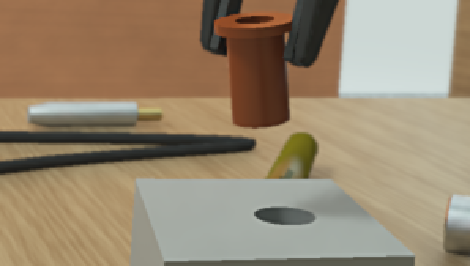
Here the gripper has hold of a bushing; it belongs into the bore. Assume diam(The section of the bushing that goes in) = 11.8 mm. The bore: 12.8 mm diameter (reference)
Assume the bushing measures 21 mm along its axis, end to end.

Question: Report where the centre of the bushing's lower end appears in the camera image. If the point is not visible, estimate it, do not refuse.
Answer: (261, 119)
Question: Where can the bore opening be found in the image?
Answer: (285, 215)
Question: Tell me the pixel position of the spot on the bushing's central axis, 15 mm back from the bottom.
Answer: (256, 48)
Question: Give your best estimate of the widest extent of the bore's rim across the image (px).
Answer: 62
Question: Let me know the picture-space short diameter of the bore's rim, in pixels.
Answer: 18
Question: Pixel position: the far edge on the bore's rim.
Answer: (285, 207)
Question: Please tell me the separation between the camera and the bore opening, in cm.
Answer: 19.8 cm
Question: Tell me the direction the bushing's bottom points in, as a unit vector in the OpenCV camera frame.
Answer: [0.04, 0.97, 0.23]
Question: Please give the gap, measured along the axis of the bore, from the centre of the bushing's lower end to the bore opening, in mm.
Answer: 19
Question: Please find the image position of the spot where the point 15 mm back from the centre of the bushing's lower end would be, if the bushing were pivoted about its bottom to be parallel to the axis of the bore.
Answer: (267, 46)
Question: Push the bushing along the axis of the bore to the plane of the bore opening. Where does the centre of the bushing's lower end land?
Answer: (254, 210)
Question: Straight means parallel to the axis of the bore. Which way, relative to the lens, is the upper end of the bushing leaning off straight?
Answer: Toward the lens
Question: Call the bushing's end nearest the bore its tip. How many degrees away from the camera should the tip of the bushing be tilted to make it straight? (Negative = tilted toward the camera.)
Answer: -7°
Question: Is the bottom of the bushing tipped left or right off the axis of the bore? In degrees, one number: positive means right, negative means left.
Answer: 8
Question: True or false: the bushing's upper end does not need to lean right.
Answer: false
